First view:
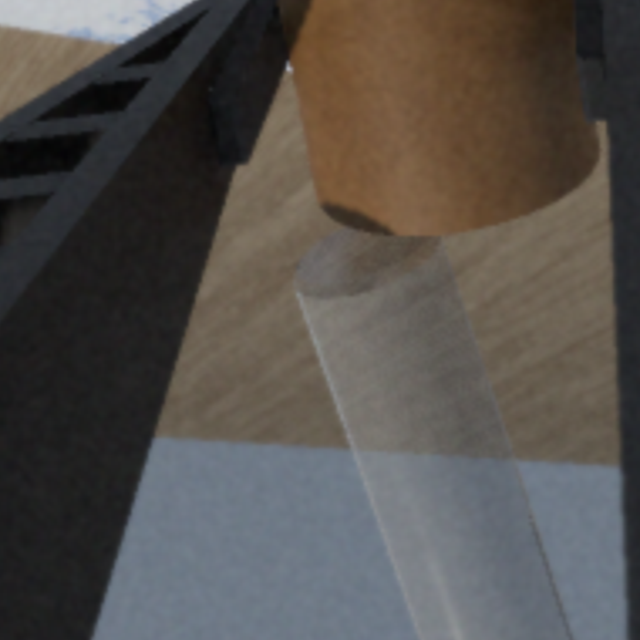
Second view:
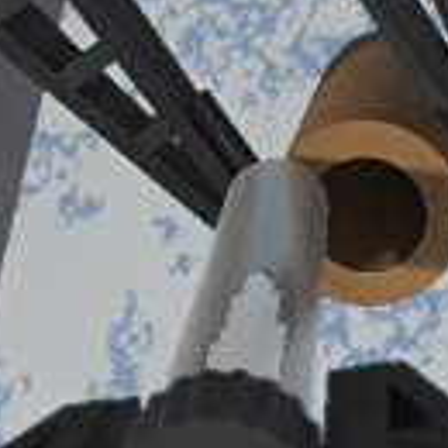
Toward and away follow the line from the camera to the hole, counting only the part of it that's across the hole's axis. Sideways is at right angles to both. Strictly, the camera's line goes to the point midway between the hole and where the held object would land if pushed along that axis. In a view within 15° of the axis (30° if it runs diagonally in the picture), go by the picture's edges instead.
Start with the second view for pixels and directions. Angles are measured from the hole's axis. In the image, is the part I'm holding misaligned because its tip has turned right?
No
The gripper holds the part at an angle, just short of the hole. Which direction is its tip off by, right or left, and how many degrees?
Left, 3.1 degrees
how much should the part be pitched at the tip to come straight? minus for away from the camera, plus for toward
+7.9°
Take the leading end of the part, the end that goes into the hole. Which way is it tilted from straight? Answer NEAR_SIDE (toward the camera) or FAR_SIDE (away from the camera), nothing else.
FAR_SIDE
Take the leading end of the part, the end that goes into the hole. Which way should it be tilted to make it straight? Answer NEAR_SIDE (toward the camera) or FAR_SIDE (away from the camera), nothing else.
NEAR_SIDE
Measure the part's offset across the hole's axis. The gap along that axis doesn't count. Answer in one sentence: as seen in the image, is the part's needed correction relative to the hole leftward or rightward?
Its needed correction is rightward.
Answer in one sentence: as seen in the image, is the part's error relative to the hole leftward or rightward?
Its error is leftward.
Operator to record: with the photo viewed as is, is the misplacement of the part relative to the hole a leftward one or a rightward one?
Leftward
